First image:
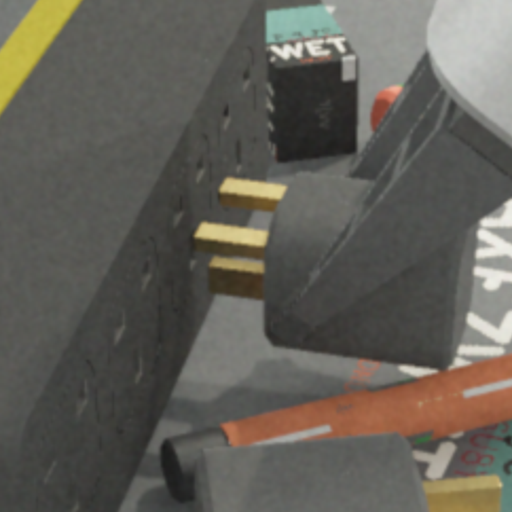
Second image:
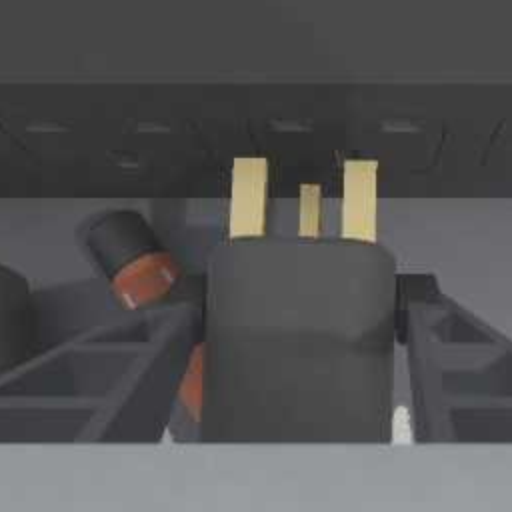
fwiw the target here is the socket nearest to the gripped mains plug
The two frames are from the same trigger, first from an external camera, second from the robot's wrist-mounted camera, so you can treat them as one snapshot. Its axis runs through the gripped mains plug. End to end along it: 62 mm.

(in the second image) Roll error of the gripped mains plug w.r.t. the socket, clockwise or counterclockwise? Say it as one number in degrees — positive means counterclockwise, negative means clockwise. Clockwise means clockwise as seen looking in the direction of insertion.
0
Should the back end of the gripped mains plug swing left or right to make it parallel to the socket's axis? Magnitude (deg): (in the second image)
Right, 1°
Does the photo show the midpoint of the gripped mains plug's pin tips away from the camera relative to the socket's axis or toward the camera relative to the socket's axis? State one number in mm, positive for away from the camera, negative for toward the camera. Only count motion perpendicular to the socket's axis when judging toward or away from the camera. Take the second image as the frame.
2
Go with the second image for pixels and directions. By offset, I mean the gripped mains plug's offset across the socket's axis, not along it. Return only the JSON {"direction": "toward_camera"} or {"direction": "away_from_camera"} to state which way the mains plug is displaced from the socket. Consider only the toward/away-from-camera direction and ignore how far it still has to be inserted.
{"direction": "away_from_camera"}
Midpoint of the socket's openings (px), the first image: (191, 223)
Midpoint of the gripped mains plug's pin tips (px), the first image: (209, 248)
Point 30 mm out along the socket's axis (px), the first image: (311, 235)
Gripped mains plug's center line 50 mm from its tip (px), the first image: (414, 276)
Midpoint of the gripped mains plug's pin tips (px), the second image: (309, 176)
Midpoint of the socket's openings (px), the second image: (347, 145)
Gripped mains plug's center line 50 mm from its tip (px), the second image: (300, 412)
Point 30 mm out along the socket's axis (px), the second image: (347, 281)
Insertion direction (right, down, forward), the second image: [0.00, -0.98, 0.19]
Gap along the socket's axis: 7 mm
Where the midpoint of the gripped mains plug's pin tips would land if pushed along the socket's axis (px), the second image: (310, 148)
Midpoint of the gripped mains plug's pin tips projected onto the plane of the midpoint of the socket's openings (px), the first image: (183, 245)
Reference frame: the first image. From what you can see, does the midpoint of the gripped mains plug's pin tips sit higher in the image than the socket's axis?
No
